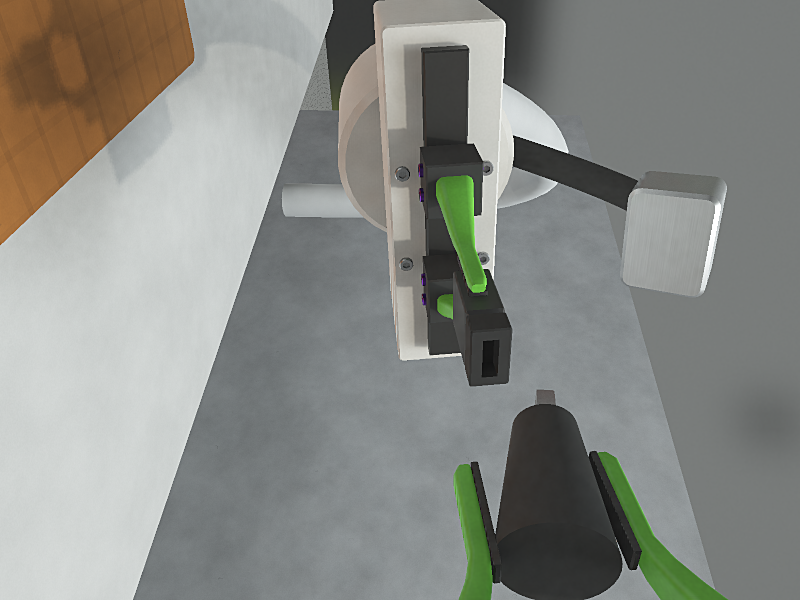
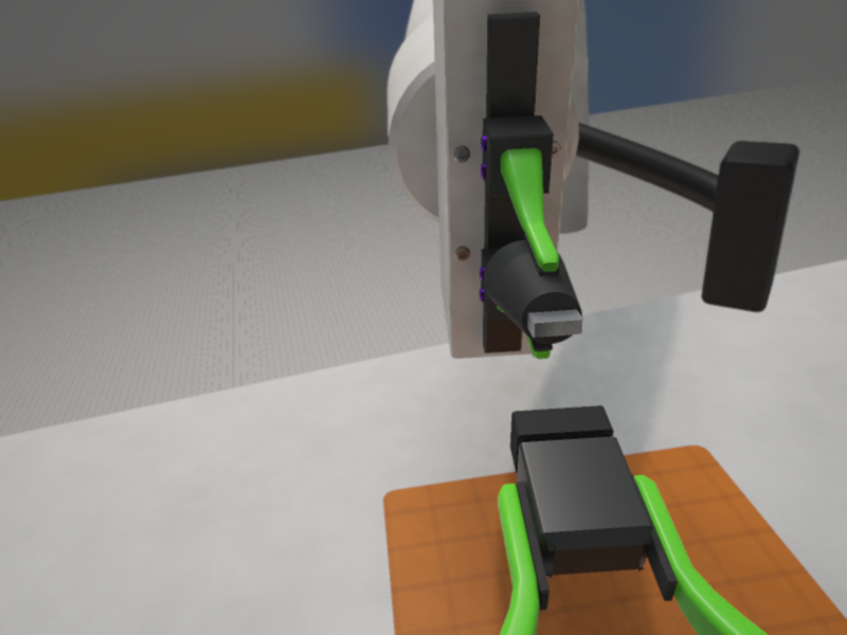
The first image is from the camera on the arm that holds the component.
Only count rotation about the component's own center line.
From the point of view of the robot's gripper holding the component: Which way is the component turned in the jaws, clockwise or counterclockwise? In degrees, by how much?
0°
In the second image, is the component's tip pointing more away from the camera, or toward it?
Toward
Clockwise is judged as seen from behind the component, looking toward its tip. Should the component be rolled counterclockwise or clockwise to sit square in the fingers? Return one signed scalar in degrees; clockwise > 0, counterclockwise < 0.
0
